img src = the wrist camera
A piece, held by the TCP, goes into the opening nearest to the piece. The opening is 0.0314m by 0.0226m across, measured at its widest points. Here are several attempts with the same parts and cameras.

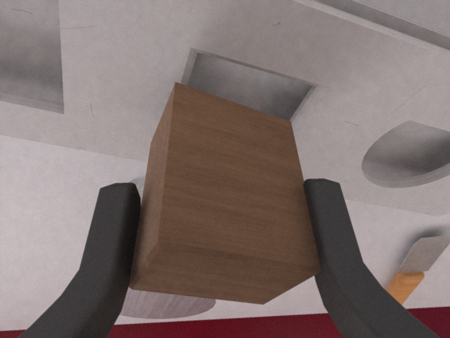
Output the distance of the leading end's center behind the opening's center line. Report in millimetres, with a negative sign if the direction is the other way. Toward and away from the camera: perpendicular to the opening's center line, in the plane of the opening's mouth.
0.3

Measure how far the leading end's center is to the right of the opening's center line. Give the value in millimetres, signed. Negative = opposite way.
-6.7

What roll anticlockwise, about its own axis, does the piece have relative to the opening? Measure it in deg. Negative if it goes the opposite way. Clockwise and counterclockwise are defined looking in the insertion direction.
-6

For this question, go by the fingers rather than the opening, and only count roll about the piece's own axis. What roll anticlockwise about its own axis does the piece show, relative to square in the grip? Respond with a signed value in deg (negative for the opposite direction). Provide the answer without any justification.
-25

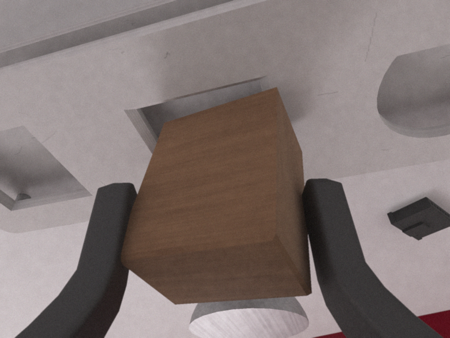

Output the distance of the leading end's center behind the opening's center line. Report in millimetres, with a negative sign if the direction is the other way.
-1.4

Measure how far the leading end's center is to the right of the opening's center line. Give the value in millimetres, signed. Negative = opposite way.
6.4

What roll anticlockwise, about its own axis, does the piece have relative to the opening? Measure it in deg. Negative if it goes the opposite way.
10

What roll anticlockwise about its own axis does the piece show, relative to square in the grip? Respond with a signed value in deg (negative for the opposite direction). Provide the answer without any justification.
25

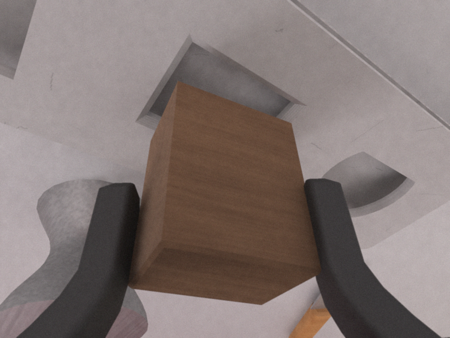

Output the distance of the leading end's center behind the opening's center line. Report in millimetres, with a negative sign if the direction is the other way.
2.2

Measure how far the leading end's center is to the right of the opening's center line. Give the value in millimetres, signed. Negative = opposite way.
-1.5

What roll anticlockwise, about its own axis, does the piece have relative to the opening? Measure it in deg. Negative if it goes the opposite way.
9

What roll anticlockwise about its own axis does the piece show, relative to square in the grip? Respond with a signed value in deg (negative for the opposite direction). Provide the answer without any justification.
-26

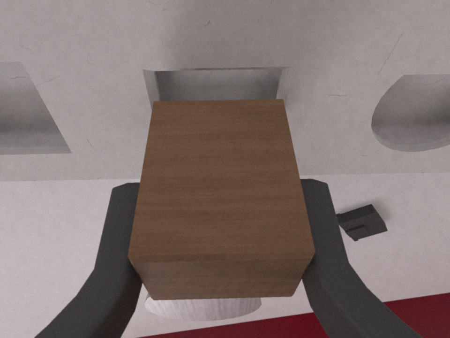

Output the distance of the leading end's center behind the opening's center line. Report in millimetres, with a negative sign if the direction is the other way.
0.0

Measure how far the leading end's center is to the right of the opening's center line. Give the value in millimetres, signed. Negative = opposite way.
0.0

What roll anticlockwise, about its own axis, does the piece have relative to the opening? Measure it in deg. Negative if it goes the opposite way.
0

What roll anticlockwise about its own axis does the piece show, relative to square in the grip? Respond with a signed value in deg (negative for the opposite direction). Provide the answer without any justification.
0

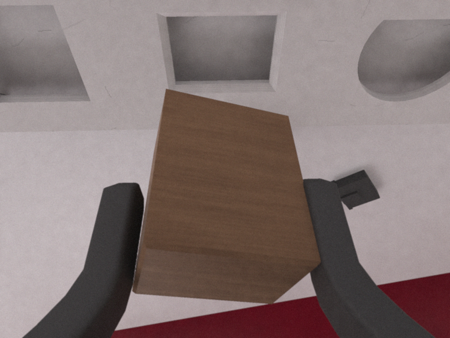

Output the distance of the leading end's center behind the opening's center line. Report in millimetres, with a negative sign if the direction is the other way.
3.8

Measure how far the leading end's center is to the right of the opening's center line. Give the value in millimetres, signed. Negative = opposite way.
-1.8

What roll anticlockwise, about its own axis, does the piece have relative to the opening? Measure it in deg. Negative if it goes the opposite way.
-17

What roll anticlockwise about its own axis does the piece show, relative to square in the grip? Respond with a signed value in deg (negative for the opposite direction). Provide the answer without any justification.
-17

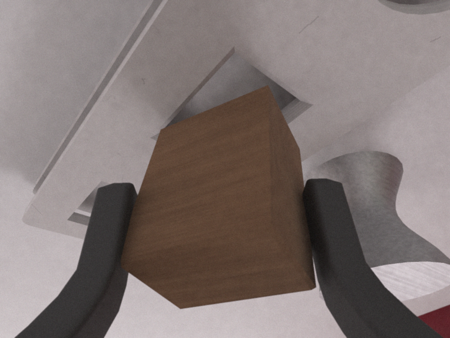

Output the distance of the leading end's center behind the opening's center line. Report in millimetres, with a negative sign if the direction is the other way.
0.6

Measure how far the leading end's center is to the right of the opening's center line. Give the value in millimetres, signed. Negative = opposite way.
0.3

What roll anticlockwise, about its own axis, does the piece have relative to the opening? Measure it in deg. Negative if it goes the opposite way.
-22

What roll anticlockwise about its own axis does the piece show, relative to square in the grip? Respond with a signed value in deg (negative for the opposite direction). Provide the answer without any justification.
28

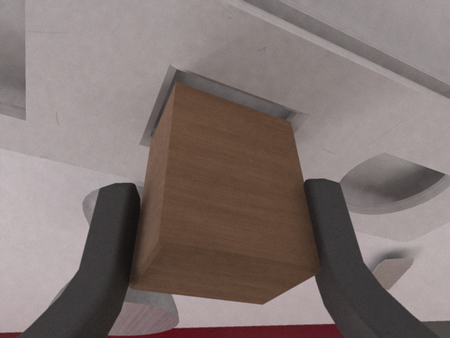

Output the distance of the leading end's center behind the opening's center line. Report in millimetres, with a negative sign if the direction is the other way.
-0.3

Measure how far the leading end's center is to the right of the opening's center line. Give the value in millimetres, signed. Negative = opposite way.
-0.6

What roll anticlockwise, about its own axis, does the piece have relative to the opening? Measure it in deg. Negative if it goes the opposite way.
0

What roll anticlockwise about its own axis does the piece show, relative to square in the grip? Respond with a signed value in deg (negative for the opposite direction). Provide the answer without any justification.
-25

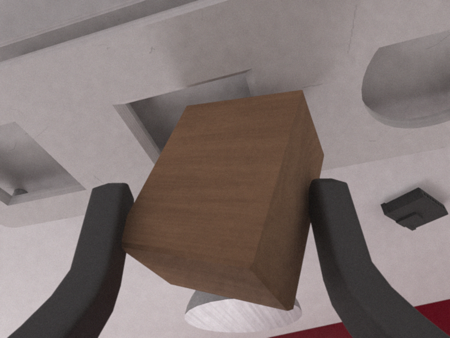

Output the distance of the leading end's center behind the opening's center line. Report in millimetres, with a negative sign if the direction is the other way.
-4.1

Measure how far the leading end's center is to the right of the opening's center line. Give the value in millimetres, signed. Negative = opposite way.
14.8

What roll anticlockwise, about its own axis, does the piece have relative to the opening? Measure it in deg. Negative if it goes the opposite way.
9

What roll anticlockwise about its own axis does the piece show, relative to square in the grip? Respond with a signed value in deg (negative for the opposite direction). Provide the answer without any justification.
26
